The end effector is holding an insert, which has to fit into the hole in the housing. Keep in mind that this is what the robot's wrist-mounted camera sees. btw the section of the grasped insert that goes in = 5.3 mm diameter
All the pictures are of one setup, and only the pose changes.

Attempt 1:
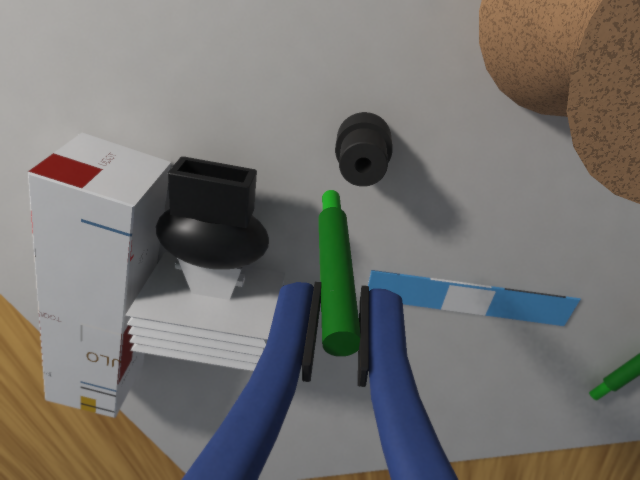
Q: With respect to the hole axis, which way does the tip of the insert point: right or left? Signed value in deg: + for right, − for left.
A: -6
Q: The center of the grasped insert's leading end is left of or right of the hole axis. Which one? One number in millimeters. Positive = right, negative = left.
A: -9.2
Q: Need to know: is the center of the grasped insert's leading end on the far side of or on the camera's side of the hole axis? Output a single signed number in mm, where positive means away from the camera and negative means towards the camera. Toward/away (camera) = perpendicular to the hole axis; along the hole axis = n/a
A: 1.0
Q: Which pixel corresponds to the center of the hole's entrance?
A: [363, 165]
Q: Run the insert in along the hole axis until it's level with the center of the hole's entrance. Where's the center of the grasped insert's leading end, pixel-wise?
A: [335, 166]
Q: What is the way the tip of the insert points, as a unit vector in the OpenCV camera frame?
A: [-0.03, -0.62, 0.78]
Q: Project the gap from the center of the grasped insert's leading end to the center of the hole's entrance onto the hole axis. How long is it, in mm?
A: 20.9 mm

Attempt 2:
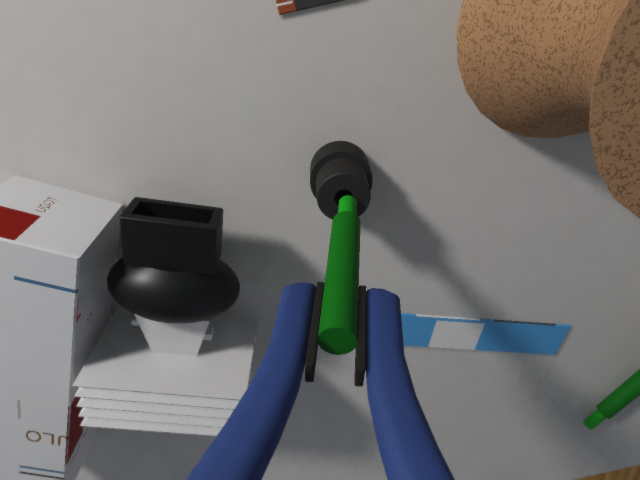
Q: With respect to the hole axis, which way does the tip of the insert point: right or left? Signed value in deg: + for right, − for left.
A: 7
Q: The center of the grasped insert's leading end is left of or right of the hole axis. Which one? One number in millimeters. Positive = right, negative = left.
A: 1.0
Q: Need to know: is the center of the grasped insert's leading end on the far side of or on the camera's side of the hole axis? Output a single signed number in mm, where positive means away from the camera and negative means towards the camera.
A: 1.0
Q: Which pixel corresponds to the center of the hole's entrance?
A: [343, 198]
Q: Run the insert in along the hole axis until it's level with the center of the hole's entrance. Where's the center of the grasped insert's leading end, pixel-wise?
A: [347, 200]
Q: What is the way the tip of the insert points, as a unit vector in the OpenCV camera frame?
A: [0.08, -0.58, 0.81]
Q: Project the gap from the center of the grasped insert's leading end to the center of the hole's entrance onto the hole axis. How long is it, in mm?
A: 1.4 mm
